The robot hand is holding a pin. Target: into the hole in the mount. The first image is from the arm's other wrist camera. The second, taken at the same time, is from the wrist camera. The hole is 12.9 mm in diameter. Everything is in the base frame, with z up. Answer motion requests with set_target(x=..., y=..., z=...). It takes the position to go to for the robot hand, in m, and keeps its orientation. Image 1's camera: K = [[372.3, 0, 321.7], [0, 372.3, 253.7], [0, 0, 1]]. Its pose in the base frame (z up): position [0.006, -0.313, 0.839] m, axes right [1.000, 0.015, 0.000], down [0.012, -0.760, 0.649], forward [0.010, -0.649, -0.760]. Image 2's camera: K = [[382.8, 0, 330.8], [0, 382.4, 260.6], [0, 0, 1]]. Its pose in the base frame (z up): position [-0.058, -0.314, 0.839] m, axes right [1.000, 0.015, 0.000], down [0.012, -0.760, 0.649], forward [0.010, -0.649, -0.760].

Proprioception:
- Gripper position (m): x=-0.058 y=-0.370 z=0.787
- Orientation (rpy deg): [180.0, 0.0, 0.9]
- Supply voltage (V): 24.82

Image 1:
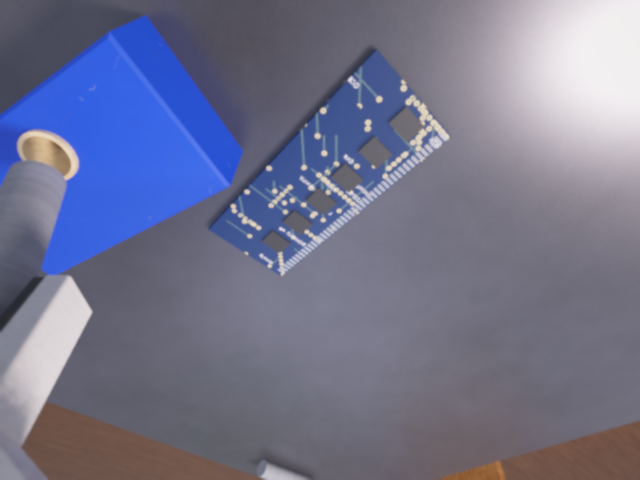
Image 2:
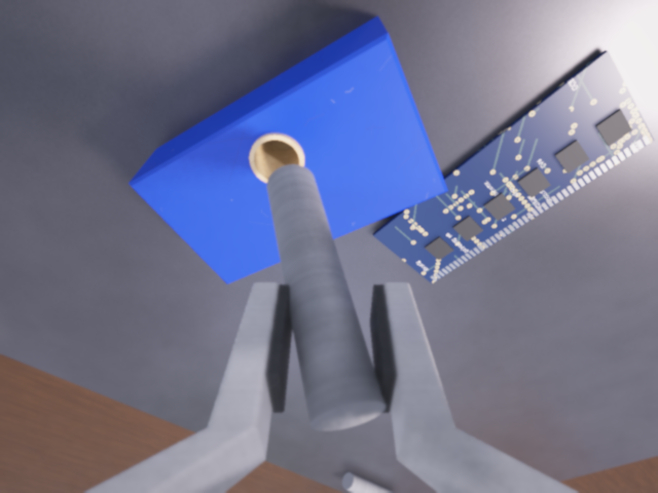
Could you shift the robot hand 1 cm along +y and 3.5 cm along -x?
set_target(x=-0.093, y=-0.360, z=0.787)
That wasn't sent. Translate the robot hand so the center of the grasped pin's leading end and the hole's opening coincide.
set_target(x=-0.063, y=-0.370, z=0.774)
